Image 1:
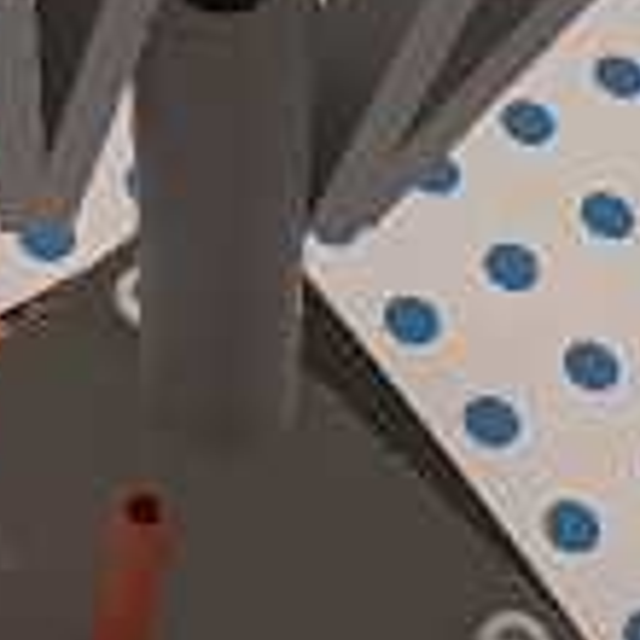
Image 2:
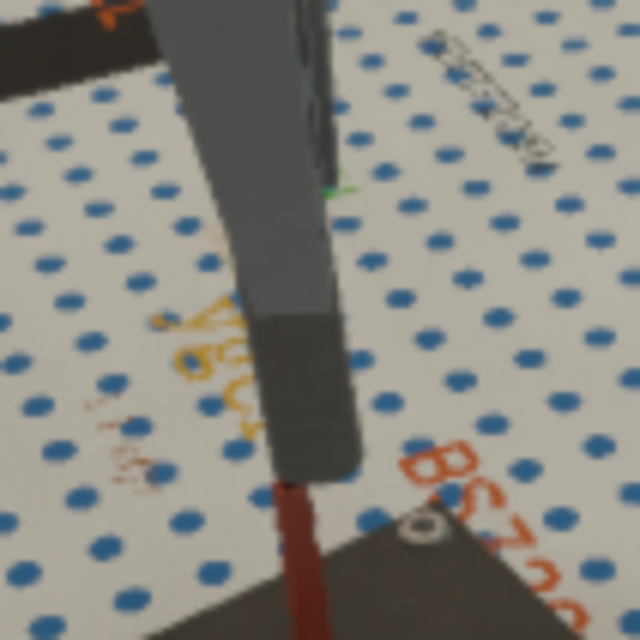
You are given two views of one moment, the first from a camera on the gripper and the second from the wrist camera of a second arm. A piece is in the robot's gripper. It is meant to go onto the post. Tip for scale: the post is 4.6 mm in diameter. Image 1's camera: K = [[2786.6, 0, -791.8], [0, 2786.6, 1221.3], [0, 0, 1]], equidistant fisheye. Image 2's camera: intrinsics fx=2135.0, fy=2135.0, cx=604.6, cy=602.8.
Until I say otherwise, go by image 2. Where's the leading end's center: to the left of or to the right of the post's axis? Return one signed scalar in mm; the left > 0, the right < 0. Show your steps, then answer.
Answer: Leading end at (318, 461), post at (289, 483)
Gap along the axis ≈ 6.9 mm
Pushed straight on, it lands at (325, 513)
Its miss has a component of 31.4 px to the right
Scale that way ≈ 9.85 px/mm
Offset = 31.4 / 9.85 = 3.2 mm
=> -3.2
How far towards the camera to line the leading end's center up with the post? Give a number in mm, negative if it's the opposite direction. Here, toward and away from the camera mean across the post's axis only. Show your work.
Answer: Image 2: leading end at (318, 461), post at (289, 483)
Image 1: leading end at (218, 392), post at (143, 510)
Let g be the gap along the axis, d the offset away from image 2's camera, and s the offset to the right in image 2
s ≈ 3.2 mm
In image 2 it looks 1.8 mm out along the axis: 0.77 g + 0.64 d - 0.01 s = 1.8
In image 1 it looks 3.2 mm across the axis (right is positive): -0.88 d - 0.48 s = 3.2
Solving: g = 6.9 mm, d = -5.4 mm
=> -5.4
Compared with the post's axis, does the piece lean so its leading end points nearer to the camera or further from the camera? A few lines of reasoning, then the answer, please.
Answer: Leading end at (318, 461)
10 mm back along its center line: (303, 375)
If it were straight, that would be at (307, 381)
The difference has a component of 7.0 px further from the camera
At about 6.35 px/mm, that's 7.0 / 6.35 = 1.1 mm
Its back end leans asin(1.1 / 10) = 6° that way, so its leading end points nearer to the camera
=> nearer
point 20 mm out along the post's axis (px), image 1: (173, 345)
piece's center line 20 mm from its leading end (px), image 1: (221, 228)
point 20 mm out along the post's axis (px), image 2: (265, 327)
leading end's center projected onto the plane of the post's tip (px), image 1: (206, 447)
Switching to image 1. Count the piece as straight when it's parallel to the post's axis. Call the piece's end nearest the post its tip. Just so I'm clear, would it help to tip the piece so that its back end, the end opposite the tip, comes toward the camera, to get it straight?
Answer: No
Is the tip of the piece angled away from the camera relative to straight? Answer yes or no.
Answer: yes
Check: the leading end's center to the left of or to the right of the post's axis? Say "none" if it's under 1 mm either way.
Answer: right
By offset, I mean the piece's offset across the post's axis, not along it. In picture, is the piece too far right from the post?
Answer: Yes
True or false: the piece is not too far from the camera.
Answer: False
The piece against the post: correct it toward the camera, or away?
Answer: toward the camera
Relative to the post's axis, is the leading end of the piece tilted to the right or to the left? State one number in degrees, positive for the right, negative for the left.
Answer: 5
